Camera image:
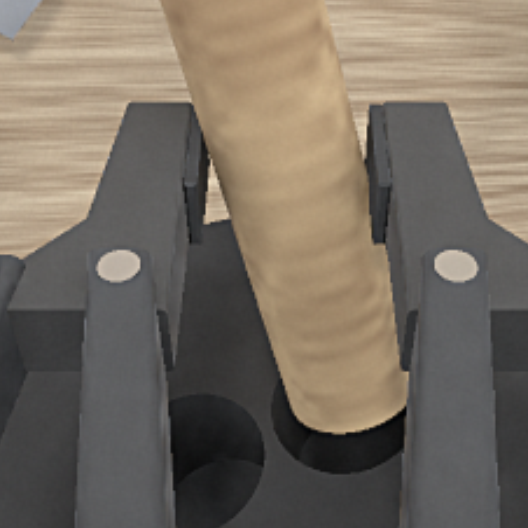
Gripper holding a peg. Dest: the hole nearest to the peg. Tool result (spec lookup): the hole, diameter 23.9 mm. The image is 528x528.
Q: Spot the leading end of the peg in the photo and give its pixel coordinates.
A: (352, 386)
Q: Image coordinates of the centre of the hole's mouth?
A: (345, 402)
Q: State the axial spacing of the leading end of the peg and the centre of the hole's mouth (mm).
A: 5.9 mm
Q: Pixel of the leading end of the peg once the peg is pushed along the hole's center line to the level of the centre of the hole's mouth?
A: (358, 406)
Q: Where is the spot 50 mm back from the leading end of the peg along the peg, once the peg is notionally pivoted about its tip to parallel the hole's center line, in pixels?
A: (292, 156)
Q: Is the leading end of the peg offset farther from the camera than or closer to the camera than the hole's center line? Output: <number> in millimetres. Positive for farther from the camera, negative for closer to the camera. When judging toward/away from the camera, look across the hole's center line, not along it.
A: -1.4
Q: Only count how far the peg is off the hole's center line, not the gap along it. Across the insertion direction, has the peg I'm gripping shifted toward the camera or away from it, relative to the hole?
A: It has shifted toward the camera.
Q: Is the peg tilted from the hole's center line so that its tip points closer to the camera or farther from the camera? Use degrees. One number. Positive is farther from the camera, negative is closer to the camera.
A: -20
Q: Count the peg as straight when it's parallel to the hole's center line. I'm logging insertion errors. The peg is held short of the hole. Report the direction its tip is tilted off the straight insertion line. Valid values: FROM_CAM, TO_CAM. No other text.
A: TO_CAM
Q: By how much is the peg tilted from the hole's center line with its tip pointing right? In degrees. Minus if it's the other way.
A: 1
